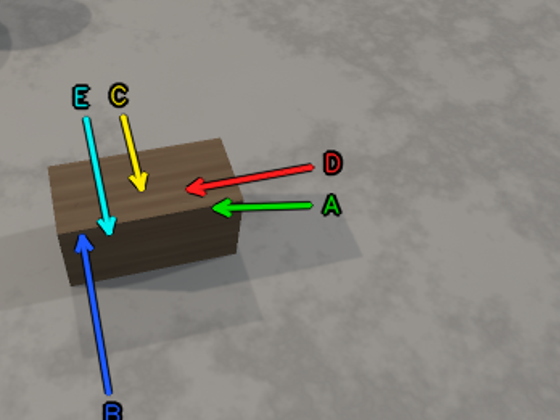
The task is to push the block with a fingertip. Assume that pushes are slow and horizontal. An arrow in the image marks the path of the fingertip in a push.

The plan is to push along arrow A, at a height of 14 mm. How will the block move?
It slides along with almost no turn.
